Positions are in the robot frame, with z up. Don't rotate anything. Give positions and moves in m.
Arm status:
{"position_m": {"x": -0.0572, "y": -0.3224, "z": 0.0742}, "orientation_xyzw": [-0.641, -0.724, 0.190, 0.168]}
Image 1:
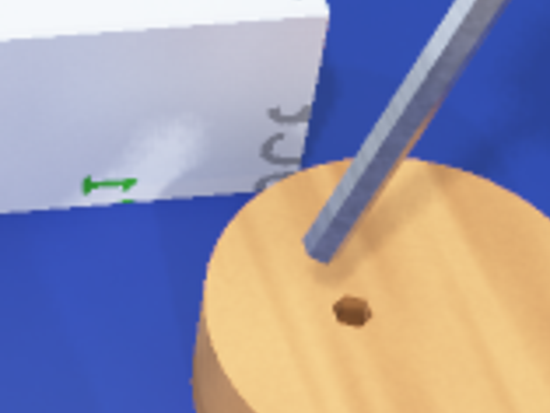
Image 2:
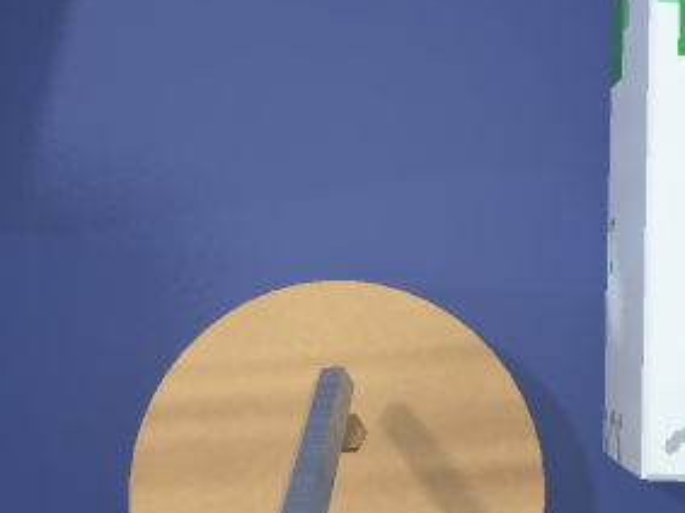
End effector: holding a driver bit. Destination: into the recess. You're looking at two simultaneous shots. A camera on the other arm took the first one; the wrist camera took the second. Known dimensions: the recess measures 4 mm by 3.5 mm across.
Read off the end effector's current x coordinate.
-0.0572
